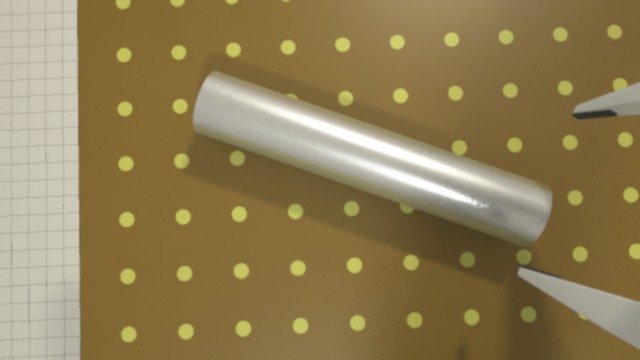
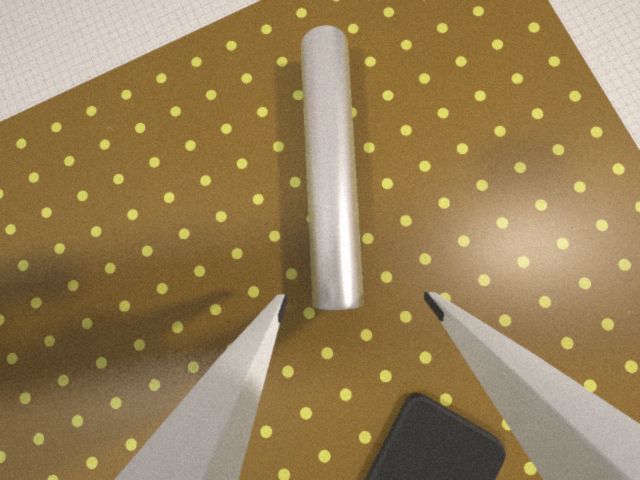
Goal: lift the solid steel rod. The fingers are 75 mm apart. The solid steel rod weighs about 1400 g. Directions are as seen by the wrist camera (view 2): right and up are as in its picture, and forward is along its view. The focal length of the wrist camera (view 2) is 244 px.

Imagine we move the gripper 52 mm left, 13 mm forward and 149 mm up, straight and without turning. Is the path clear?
Yes

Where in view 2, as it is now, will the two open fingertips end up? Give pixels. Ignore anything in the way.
(206, 49) and (328, 43)

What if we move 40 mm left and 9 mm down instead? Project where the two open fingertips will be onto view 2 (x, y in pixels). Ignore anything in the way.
(216, 314) and (351, 312)

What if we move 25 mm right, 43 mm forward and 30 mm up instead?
(329, 242) and (433, 240)

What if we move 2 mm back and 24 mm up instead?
(287, 254) and (425, 251)

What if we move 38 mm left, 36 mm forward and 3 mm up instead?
(240, 281) and (346, 279)

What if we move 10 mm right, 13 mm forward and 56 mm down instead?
(306, 384) and (431, 384)

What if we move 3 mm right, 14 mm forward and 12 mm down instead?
(294, 311) and (418, 310)
